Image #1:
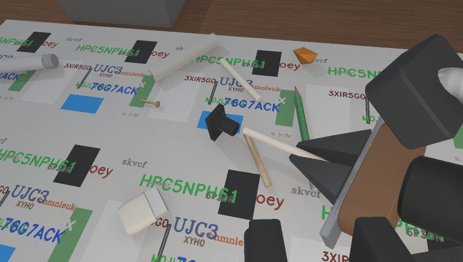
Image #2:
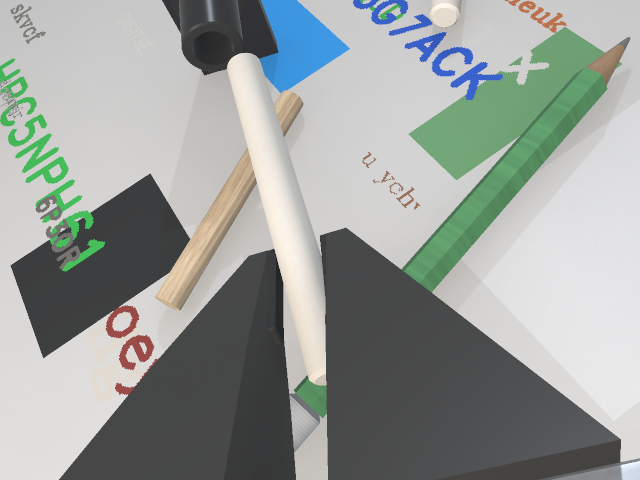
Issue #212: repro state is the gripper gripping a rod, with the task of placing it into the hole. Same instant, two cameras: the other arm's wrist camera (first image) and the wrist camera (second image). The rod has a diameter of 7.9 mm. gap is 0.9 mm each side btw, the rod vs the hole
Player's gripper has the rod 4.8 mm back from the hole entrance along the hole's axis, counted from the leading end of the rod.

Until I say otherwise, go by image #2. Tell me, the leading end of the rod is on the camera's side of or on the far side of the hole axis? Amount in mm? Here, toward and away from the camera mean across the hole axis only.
1.1 mm to the far side

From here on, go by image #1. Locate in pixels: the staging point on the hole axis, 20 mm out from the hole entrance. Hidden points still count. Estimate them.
(253, 139)

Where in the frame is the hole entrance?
(235, 129)

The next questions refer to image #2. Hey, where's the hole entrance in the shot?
(213, 48)

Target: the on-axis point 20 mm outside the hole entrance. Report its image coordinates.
(219, 111)

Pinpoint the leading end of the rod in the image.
(243, 64)

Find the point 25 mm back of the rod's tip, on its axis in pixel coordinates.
(266, 143)

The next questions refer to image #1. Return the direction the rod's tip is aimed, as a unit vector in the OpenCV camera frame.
[-0.87, -0.36, 0.34]

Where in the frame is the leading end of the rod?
(243, 129)

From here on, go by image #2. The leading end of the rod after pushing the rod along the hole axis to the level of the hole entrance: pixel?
(241, 50)

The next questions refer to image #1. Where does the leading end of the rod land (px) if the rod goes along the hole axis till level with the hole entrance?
(239, 127)

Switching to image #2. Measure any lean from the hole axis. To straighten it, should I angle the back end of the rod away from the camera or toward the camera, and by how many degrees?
Away from the camera, 2 degrees

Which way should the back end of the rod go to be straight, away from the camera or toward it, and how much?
Away from the camera, 2 degrees.

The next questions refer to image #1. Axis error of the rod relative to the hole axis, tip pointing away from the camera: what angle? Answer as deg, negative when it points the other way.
-3
